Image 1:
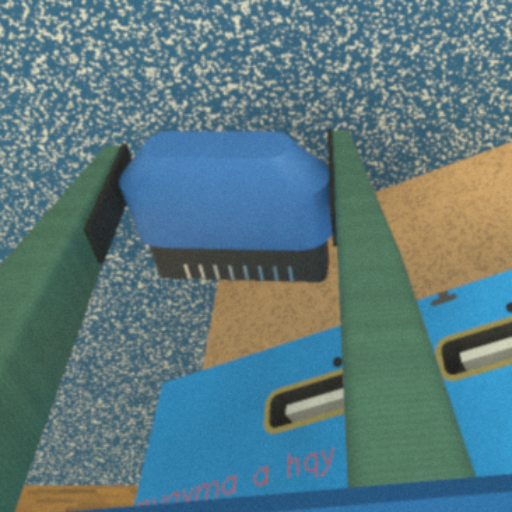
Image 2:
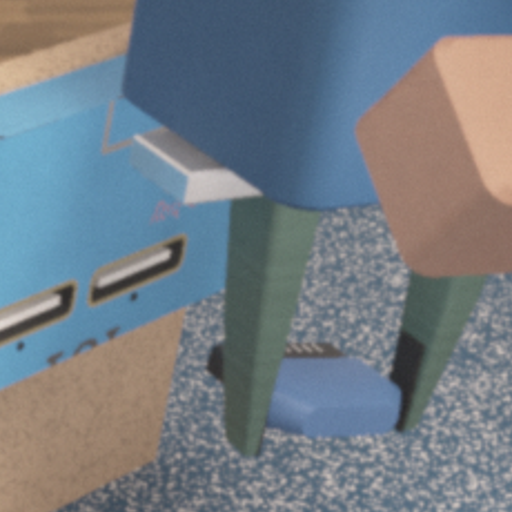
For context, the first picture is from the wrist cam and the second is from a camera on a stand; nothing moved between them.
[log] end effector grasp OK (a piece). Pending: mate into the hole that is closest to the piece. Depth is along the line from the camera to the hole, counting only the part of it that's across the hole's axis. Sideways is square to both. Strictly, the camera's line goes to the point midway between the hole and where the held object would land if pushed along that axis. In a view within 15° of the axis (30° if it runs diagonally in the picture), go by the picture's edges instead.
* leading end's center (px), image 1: (244, 267)
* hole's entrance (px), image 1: (339, 391)
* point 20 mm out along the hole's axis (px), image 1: (291, 334)
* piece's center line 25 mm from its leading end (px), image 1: (219, 153)
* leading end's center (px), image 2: (268, 356)
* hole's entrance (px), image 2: (138, 269)
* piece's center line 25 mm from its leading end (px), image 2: (345, 417)
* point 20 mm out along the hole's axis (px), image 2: (218, 306)
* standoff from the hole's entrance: 31 mm
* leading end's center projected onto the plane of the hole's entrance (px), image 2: (142, 298)
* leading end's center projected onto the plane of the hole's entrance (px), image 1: (322, 360)
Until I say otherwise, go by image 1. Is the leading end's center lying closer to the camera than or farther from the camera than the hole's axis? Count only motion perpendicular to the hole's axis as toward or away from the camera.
farther
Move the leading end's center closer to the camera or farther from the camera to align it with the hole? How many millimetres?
closer, 8 mm
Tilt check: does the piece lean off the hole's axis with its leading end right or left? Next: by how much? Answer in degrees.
left, 17°
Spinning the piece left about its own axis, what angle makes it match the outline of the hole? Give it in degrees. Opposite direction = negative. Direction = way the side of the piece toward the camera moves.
-7
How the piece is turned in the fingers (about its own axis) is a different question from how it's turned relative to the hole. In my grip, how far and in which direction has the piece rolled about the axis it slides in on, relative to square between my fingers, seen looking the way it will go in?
7° clockwise
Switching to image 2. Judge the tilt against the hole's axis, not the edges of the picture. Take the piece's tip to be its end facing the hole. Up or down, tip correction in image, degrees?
Down 10°
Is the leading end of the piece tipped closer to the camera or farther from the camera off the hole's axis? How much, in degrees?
farther, 19°
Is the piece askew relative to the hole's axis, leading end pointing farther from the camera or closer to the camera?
farther
